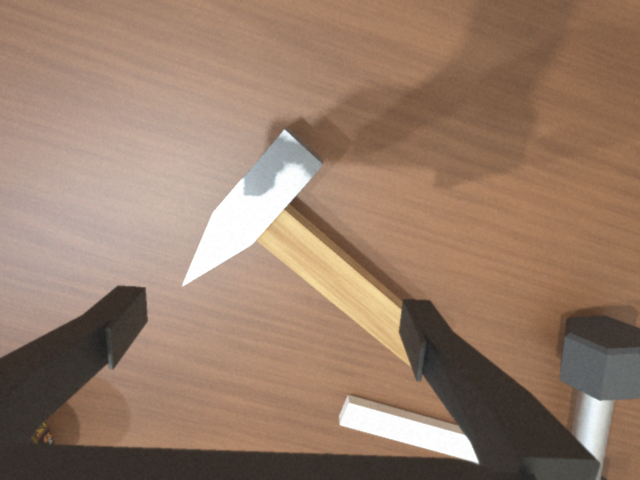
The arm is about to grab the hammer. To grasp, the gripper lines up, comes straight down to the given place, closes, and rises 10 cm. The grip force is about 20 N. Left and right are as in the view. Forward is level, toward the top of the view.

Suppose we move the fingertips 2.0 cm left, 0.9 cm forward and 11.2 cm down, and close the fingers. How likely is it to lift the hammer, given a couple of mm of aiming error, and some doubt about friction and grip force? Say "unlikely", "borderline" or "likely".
unlikely

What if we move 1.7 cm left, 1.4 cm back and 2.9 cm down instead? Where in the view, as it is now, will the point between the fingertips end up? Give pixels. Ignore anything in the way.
(243, 308)

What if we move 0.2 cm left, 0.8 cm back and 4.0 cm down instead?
(276, 287)
